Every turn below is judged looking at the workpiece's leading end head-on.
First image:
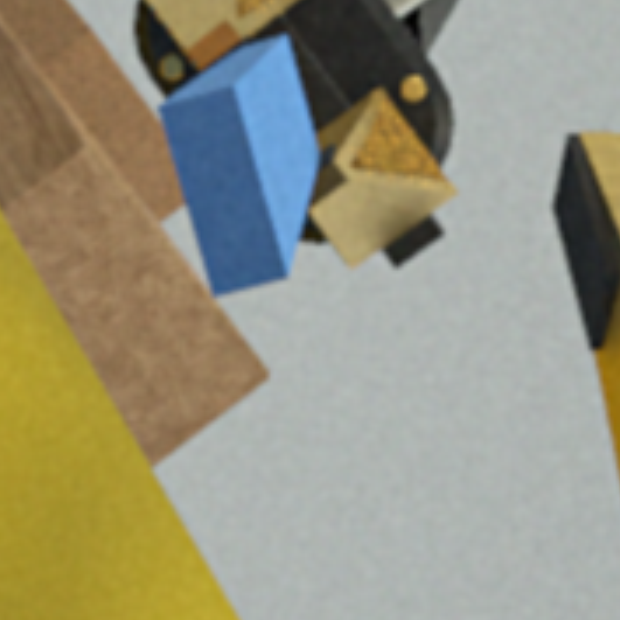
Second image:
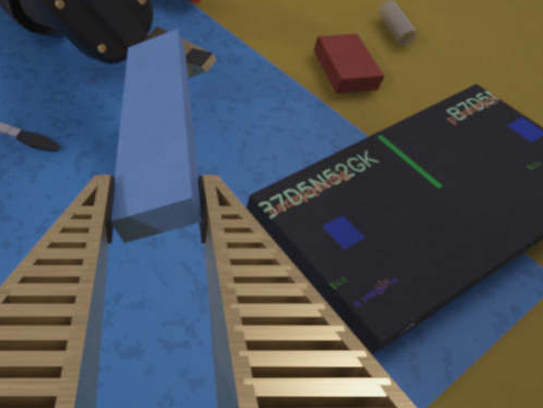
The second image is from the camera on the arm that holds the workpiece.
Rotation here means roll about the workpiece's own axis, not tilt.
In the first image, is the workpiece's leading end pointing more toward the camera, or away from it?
Toward

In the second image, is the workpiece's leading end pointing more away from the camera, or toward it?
Away

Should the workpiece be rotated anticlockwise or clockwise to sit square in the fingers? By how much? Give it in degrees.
Anticlockwise, 21 degrees
